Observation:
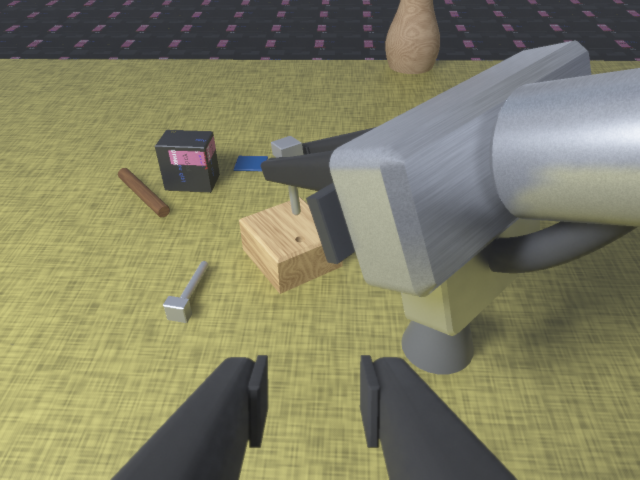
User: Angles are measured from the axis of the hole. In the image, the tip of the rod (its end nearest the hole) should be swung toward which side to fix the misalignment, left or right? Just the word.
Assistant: left
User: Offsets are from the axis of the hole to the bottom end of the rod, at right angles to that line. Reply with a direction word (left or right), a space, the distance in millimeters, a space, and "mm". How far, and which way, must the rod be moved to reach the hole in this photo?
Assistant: right 1.1 mm
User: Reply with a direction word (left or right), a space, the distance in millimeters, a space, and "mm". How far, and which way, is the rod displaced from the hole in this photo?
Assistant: left 1.1 mm
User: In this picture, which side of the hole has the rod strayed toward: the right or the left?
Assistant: It has strayed toward the left.
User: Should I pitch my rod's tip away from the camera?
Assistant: Yes.
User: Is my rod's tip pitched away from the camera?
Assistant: No.
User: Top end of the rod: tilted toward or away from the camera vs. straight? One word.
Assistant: away
